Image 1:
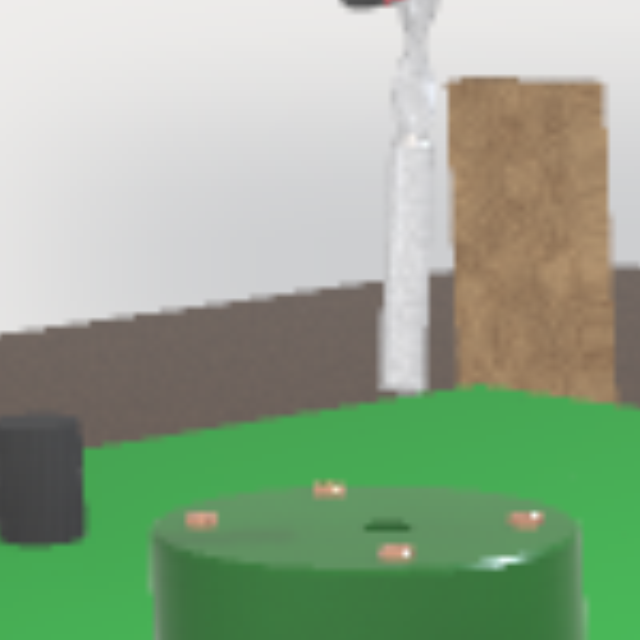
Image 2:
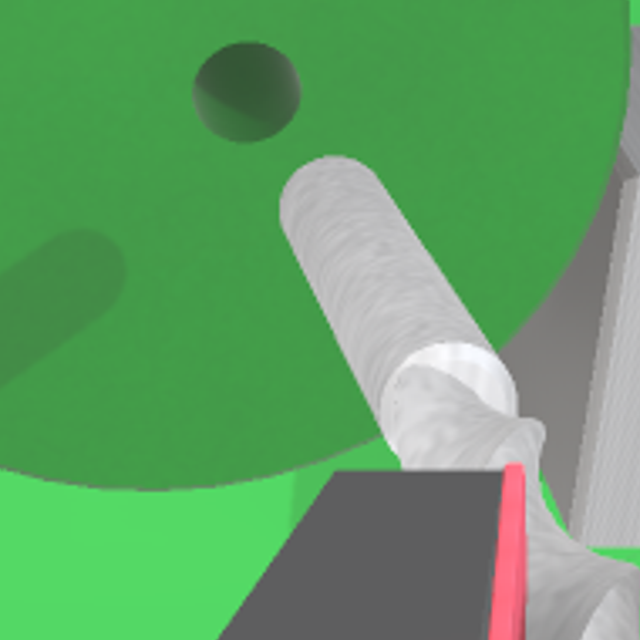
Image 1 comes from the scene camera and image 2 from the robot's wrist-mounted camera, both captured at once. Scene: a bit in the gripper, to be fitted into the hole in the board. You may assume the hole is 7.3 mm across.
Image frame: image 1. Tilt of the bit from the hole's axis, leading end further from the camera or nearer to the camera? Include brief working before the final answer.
If it were straight, the bit would be seen about 80° from end-on
It's seen about 89° from end-on
Its back end leans 89 - 80 = 9° further from the camera, so its leading end points nearer to the camera
Answer: Nearer
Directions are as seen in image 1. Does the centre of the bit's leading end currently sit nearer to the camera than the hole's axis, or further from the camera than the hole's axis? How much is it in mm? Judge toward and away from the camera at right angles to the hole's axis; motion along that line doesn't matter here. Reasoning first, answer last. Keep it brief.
Image 1: leading end at (401, 392), hole at (388, 527)
Image 2: leading end at (331, 206), hole at (247, 93)
Let g be the gap along the axis, d the offset away from image 1's camera, and s the offset to the right in image 1
s ≈ 2.8 mm
In image 1 it looks 20.0 mm out along the axis: 0.98 g + 0.21 d = 20.0
In image 2 it looks 7.9 mm out along the axis: 0.39 g - 0.9 d - 0.2 s = 7.9
Solving: g = 20.5 mm, d = -0.5 mm
Answer: 0.5 mm nearer
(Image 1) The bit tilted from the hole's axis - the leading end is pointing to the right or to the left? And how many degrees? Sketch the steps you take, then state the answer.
Leading end at (401, 392)
50 mm back along its center line: (415, 58)
If it were straight, that would be at (387, 57)
The difference has a component of 28.3 px to the right
At about 7.0 px/mm, that's 28.3 / 7.0 = 4.0 mm
Its back end leans asin(4.0 / 50) = 5° that way, so its leading end points to the left
Answer: 5° left
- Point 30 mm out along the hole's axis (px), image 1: (379, 328)
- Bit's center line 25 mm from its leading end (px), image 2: (403, 330)
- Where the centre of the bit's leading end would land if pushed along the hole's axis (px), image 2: (286, 79)
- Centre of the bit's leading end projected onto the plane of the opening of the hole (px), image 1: (407, 527)
